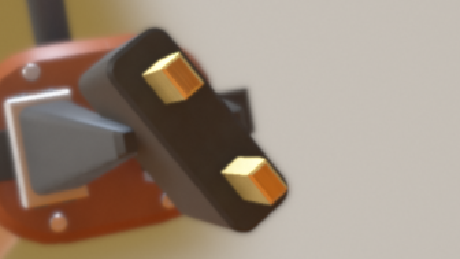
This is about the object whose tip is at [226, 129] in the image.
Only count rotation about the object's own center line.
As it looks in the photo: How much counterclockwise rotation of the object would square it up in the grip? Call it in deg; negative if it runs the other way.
-30
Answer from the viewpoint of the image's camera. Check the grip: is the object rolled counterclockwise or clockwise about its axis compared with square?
Counterclockwise
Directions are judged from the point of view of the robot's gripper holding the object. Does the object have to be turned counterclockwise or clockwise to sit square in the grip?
Counterclockwise
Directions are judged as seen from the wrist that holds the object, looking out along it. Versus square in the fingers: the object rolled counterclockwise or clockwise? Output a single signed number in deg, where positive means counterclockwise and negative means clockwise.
-30
